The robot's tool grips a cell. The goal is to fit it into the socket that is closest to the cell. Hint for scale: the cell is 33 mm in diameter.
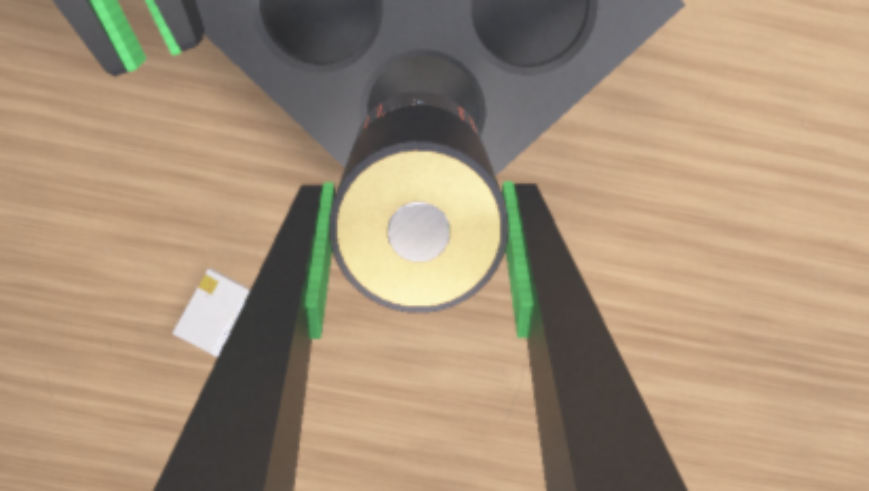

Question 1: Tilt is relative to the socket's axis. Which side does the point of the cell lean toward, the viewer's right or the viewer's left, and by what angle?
The viewer's left, 2°
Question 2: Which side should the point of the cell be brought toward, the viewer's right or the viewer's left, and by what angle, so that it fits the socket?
The viewer's right, 2°
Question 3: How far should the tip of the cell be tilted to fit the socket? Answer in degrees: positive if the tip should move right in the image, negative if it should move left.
+2°
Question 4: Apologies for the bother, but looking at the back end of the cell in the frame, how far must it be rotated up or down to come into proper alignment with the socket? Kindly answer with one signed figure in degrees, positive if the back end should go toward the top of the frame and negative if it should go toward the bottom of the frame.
-3°
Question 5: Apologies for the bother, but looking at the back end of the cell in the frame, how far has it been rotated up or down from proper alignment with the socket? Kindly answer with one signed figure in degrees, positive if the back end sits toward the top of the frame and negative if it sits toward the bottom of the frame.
+3°
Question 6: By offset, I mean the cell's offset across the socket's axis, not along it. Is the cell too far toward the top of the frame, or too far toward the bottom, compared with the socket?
Too far toward the bottom
